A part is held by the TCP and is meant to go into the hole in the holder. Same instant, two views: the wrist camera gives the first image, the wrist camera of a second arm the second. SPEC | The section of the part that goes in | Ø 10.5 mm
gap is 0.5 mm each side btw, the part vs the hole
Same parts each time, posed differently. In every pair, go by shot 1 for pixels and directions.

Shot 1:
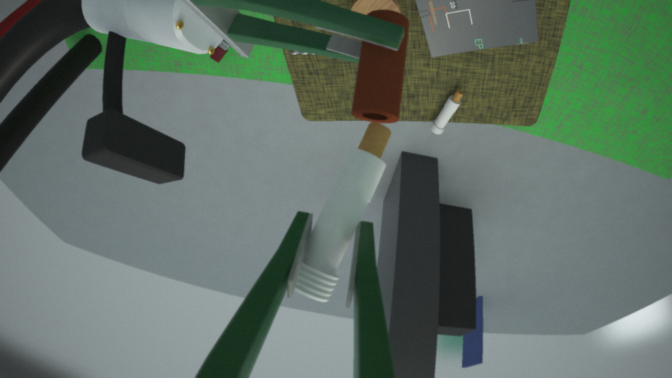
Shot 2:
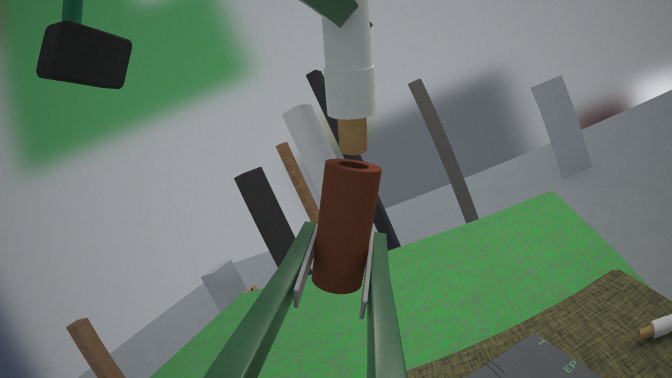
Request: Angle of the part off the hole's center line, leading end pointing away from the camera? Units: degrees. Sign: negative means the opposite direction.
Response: +8.1
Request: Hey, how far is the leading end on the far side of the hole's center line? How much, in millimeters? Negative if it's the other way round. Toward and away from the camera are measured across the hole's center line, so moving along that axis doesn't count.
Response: -1
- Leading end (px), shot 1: [380, 128]

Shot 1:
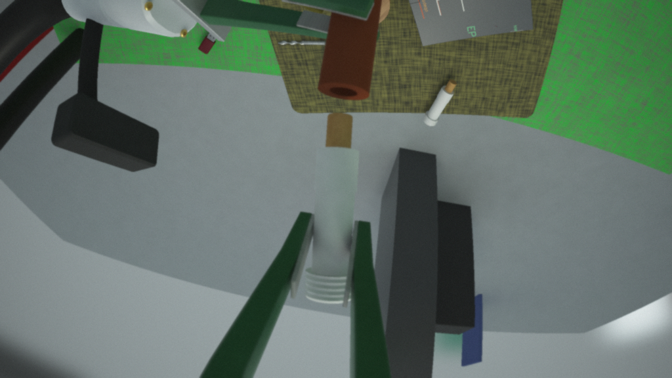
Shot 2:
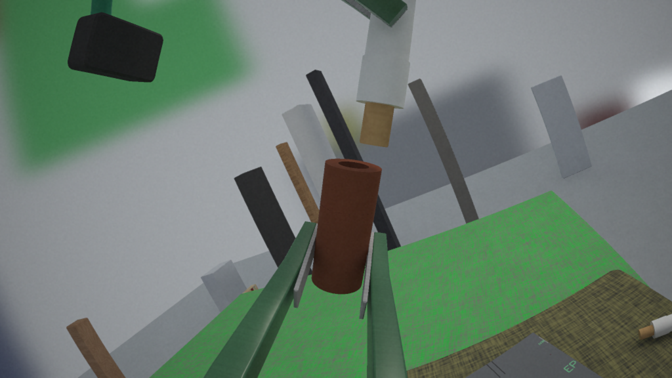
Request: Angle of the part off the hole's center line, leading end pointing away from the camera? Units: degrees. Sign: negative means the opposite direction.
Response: +0.6
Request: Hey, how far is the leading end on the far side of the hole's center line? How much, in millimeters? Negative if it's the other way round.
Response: +6
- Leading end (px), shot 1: [340, 115]

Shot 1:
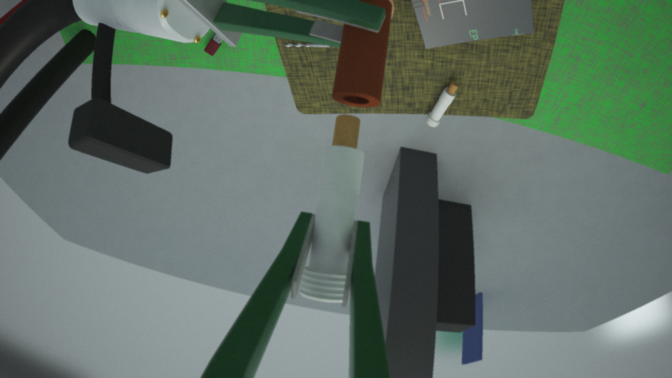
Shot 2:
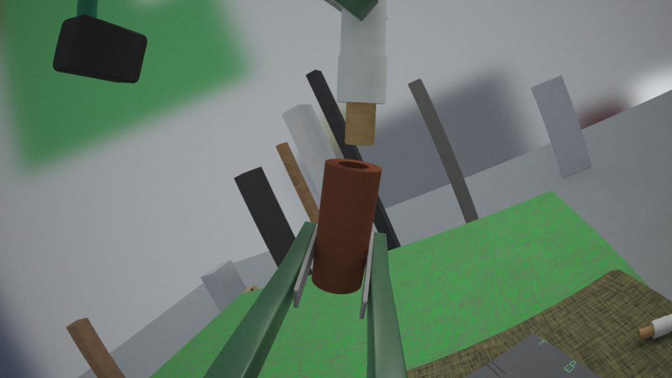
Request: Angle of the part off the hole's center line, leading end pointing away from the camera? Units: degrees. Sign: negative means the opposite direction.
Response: +5.9
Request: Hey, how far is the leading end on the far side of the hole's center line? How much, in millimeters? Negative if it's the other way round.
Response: +2
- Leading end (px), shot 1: [348, 118]

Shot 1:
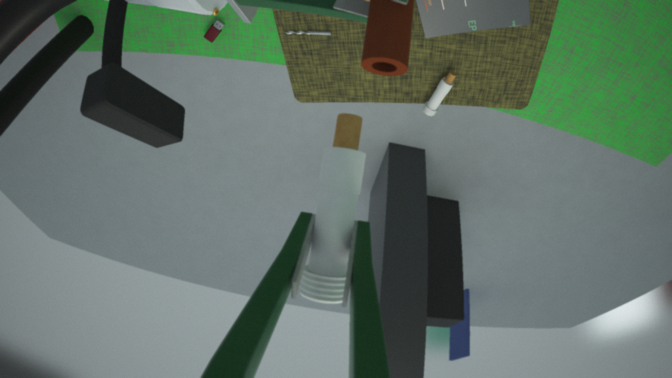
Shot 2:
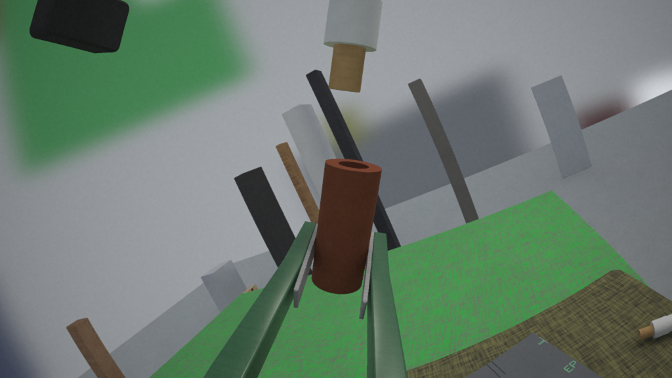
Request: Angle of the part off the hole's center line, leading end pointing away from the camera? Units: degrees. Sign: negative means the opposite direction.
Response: 0.0
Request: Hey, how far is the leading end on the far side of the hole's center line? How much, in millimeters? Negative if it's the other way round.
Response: -5
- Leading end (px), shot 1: [350, 116]
